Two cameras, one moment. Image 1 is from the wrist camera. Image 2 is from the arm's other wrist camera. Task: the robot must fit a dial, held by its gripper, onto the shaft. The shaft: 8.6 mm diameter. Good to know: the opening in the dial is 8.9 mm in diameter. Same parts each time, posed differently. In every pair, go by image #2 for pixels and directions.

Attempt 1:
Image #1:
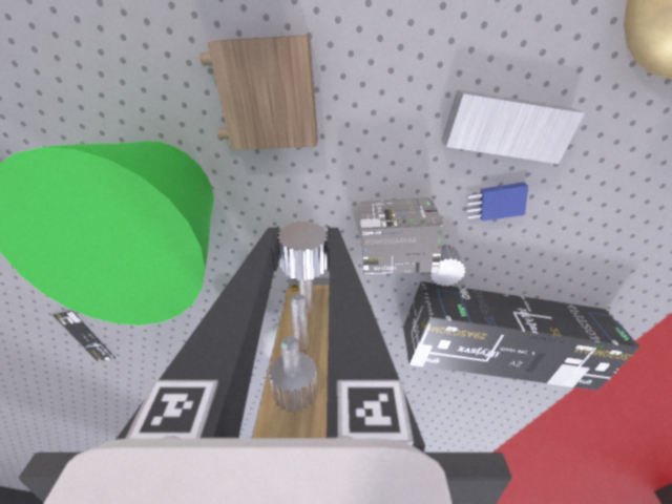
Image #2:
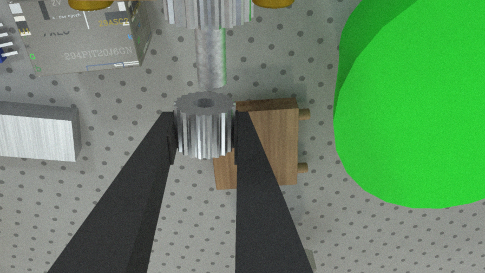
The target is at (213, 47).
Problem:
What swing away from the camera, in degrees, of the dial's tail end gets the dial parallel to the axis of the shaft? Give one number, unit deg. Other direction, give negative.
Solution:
5.4

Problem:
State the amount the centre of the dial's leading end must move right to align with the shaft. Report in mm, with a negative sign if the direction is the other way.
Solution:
4.3
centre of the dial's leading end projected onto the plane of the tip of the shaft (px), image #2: (201, 47)

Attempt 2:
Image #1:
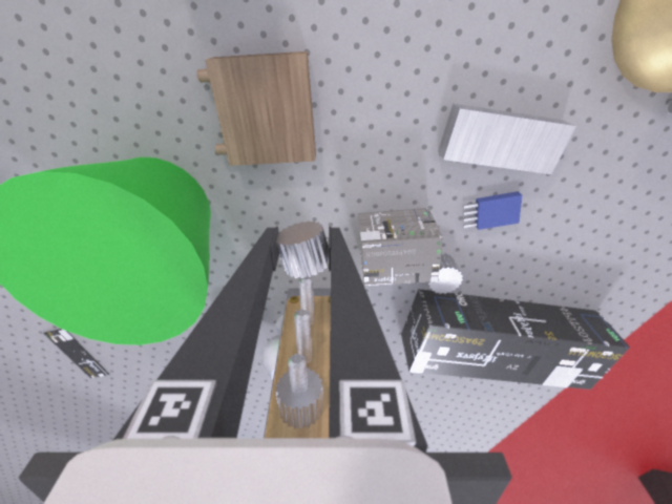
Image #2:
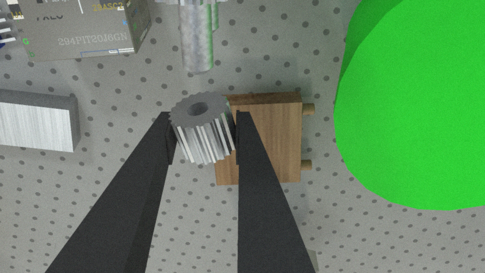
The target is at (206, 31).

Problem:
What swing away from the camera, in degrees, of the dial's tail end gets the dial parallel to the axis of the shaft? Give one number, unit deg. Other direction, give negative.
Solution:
-3.5

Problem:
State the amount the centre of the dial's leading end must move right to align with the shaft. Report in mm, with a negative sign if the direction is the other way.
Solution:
4.6

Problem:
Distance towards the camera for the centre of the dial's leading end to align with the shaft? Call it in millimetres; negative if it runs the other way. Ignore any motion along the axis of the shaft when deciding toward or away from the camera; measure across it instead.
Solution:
2.6
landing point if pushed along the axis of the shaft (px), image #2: (192, 29)

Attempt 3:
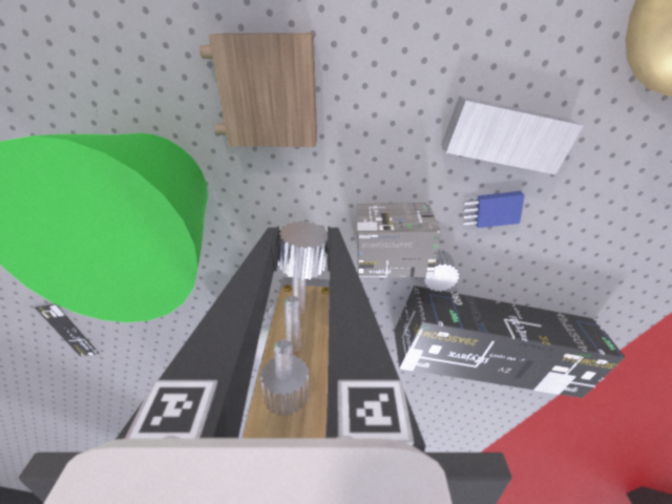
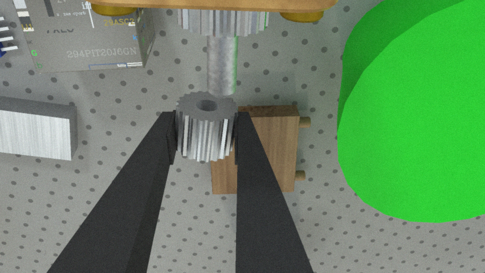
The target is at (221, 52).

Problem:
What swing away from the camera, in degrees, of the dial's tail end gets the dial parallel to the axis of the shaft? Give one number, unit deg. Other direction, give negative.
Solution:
0.3

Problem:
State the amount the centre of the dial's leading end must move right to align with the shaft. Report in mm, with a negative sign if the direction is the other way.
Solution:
5.0

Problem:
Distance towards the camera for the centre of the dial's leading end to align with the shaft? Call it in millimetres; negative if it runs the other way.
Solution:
1.9
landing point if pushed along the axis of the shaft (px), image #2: (207, 50)

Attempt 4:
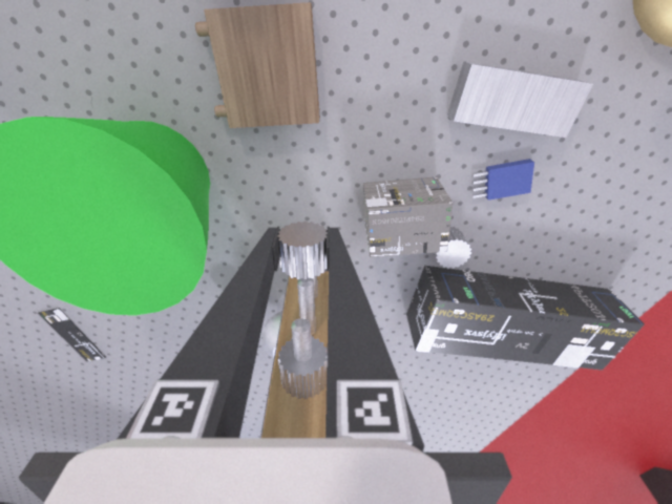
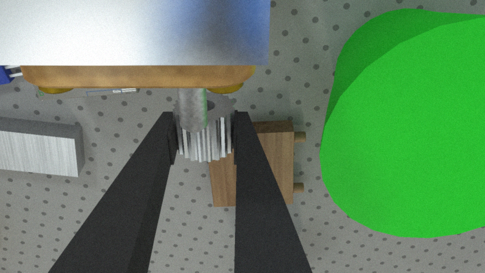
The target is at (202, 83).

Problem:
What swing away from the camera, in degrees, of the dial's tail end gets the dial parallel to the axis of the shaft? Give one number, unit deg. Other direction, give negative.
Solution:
0.0

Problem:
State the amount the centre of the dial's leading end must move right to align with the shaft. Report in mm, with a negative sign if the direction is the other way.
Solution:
0.0

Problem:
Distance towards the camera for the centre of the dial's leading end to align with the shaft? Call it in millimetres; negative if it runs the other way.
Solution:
0.0
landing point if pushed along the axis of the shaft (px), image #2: (202, 83)

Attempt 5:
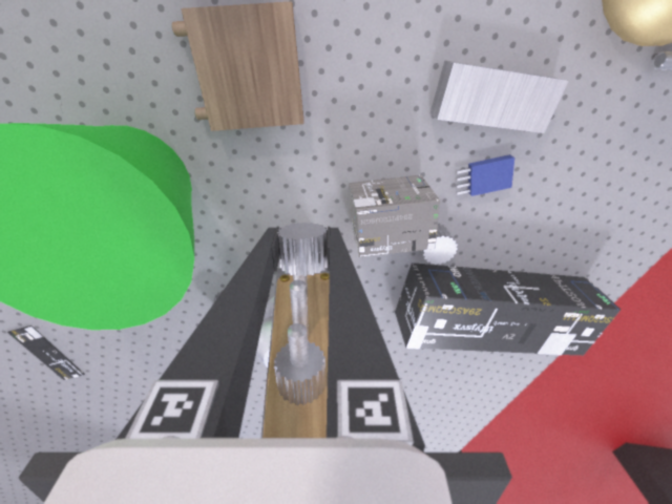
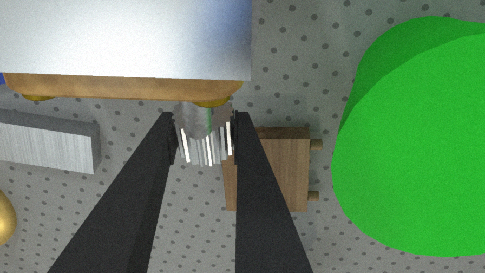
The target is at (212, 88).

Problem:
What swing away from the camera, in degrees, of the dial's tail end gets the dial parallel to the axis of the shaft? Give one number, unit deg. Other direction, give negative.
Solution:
-10.8

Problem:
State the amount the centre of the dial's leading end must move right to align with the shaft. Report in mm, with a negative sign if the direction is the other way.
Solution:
3.9

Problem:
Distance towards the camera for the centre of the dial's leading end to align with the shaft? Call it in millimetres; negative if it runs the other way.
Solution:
1.6
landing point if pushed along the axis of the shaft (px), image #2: (201, 86)

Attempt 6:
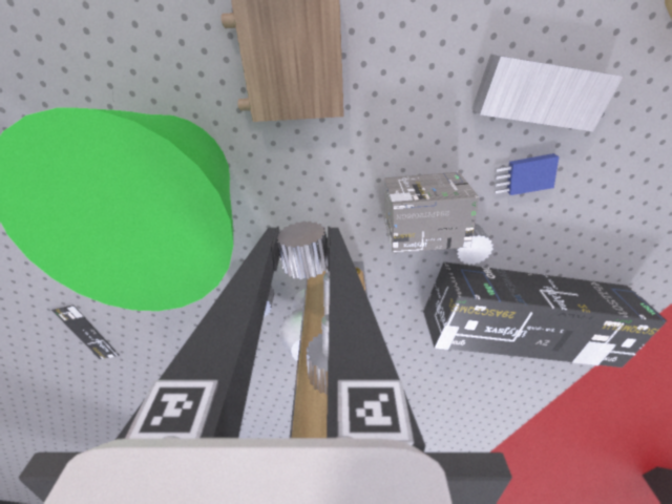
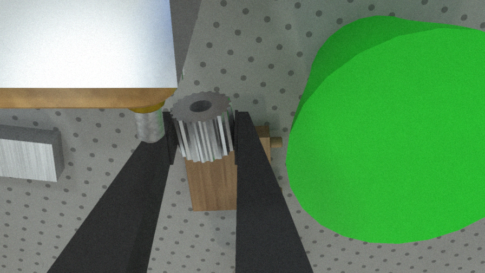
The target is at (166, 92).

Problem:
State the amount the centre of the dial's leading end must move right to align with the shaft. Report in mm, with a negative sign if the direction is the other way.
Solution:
-12.4
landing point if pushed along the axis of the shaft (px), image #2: (199, 91)
